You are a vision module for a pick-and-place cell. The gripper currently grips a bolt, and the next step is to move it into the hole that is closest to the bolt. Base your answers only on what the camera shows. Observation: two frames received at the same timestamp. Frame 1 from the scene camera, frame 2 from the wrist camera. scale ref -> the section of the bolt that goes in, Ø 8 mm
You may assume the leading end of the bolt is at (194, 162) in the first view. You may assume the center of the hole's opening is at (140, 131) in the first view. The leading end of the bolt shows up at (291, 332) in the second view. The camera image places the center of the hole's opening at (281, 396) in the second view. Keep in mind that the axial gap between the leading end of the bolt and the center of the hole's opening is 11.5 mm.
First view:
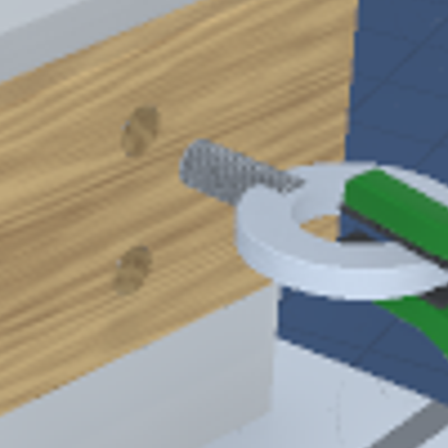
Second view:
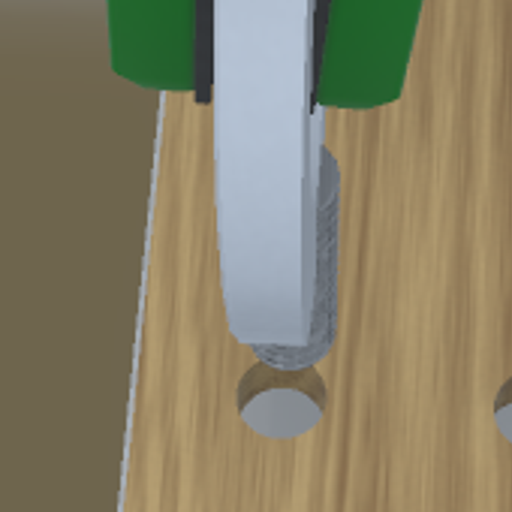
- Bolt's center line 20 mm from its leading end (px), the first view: (294, 203)
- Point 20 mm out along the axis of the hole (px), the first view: (236, 176)
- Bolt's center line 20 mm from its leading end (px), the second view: (286, 176)
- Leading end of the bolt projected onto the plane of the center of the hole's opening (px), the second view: (290, 397)
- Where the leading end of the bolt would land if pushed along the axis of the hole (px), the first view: (140, 136)
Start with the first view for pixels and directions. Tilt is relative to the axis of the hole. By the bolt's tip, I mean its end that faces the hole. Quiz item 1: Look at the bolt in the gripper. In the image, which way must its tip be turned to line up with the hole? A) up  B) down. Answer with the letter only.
A
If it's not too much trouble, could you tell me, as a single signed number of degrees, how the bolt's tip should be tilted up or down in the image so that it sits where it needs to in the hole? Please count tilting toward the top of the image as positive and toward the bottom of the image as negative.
+2°
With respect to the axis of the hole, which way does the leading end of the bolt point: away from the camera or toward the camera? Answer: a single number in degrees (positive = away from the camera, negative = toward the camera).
0
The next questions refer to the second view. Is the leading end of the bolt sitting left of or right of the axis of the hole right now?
Right
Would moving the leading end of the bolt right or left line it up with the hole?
Left
